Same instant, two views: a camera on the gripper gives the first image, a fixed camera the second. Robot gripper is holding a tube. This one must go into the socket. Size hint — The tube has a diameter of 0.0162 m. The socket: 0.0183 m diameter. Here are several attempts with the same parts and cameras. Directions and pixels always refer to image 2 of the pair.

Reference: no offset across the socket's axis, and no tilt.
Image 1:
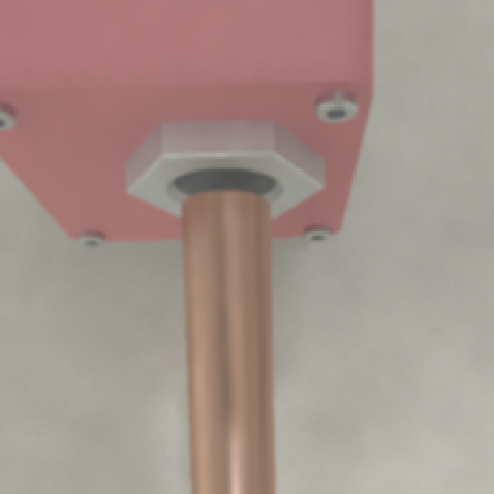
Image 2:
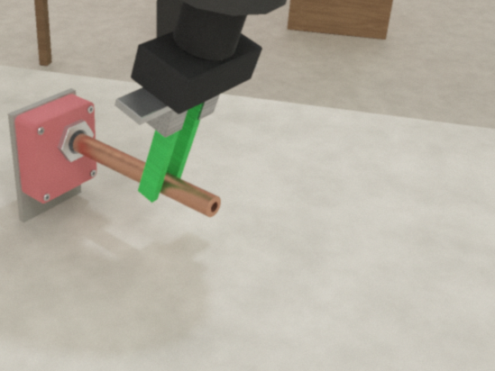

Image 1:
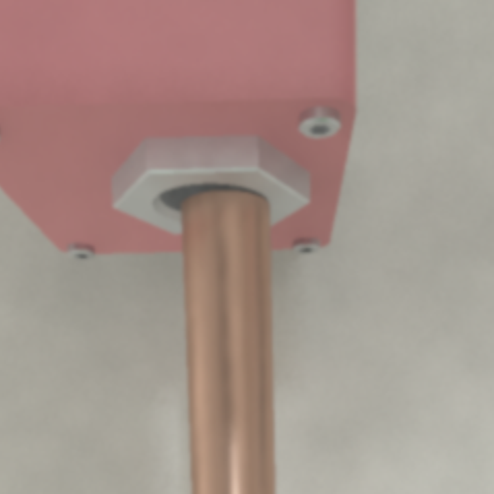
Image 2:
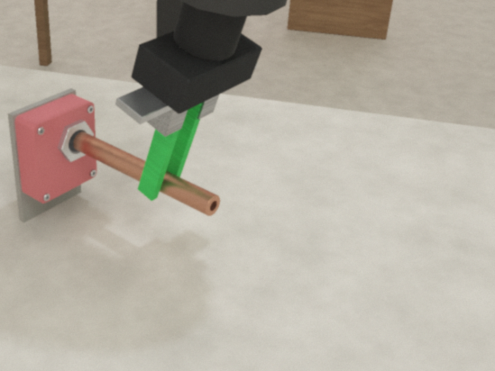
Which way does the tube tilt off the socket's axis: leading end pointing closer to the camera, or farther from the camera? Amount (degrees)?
0°
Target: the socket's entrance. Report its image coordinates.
(78, 141)
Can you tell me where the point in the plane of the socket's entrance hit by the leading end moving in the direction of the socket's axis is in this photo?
(80, 141)

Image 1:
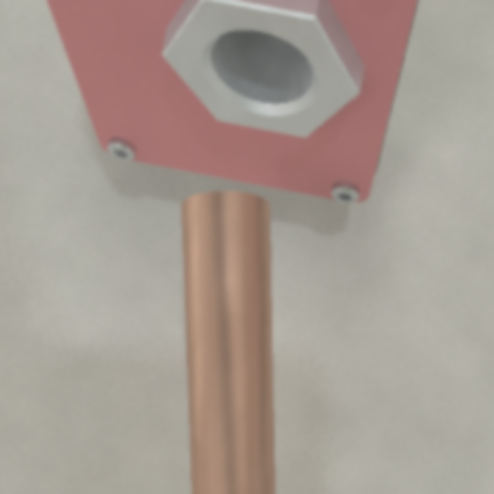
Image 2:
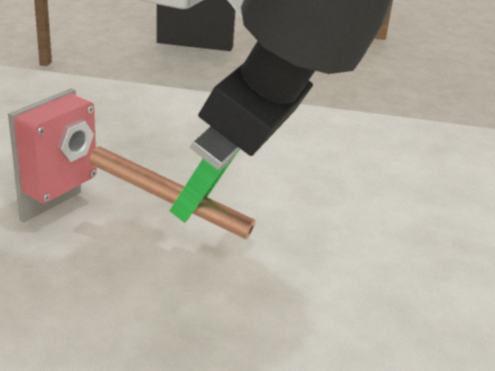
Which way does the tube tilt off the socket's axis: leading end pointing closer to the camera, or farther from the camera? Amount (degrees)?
15° closer
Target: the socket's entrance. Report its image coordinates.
(78, 141)
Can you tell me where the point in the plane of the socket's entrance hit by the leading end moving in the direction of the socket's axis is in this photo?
(76, 146)

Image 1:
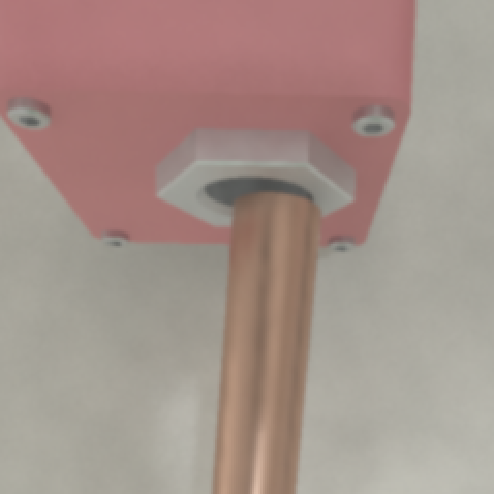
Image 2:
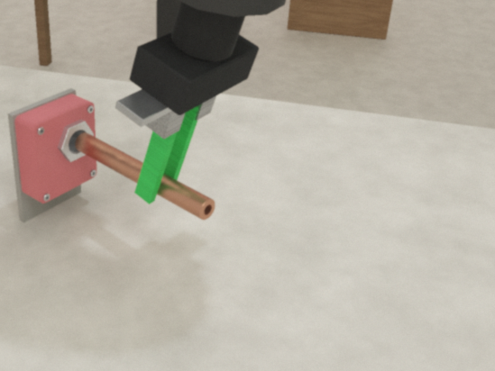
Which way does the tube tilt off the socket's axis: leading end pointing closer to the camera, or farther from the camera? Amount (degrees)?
3° farther
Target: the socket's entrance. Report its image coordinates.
(78, 141)
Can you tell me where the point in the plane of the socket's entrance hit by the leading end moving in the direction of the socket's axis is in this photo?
(81, 141)

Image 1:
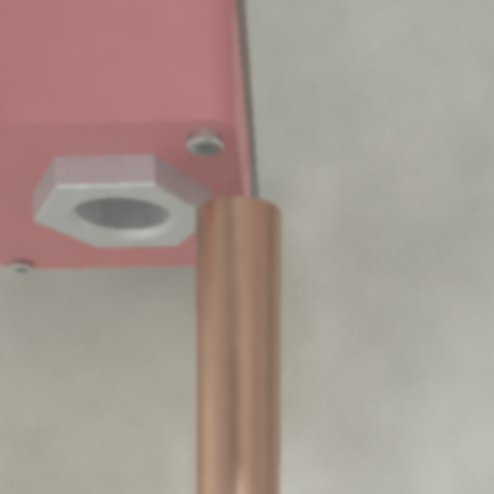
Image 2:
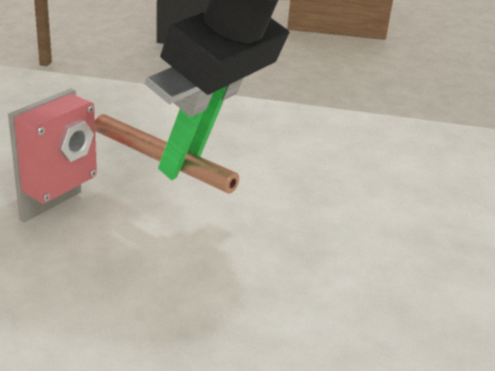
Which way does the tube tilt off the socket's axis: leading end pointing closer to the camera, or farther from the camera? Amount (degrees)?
1° farther
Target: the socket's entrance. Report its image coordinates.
(78, 141)
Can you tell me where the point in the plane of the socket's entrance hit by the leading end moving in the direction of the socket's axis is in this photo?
(98, 122)
